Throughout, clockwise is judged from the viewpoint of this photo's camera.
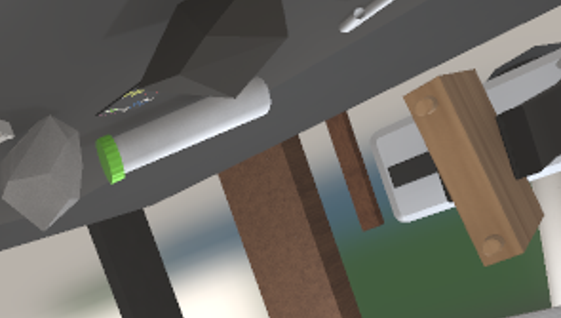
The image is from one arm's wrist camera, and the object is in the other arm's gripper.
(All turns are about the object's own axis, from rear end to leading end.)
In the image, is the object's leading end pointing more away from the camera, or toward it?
Toward
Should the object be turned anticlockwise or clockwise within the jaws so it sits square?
Clockwise
